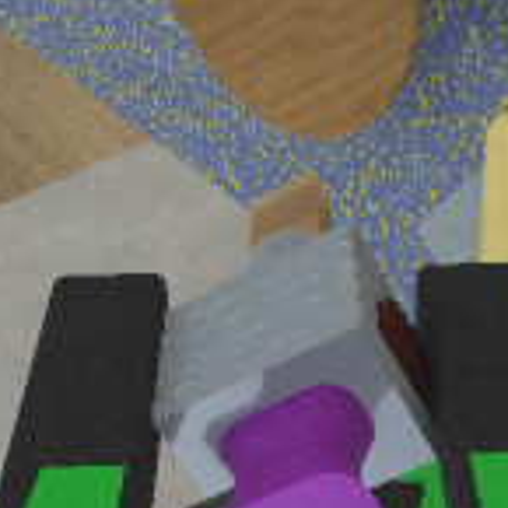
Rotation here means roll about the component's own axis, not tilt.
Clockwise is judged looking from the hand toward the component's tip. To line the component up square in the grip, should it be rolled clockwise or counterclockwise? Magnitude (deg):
Clockwise, 27°

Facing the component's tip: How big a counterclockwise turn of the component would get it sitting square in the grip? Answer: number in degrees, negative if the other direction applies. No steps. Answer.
27

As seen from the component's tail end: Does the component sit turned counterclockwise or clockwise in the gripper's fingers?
Counterclockwise
